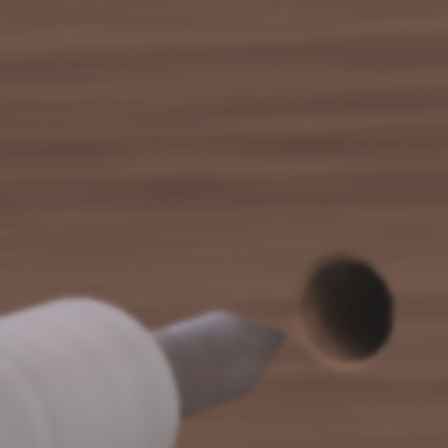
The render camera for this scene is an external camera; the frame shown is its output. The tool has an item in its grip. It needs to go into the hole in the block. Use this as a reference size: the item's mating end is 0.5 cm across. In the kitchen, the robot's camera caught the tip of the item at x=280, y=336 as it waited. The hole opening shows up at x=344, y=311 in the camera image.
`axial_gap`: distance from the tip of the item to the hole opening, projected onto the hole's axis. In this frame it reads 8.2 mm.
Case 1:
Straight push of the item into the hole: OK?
Yes. It's lined up and straight, so guide it straight in.
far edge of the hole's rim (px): x=299, y=324
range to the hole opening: 30.8 cm
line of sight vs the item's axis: 27°
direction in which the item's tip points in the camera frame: [0.35, -0.10, 0.93]
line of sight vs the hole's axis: 28°
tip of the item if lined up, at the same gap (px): x=279, y=329
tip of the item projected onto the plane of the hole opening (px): x=345, y=318
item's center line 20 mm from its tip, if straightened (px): x=108, y=385
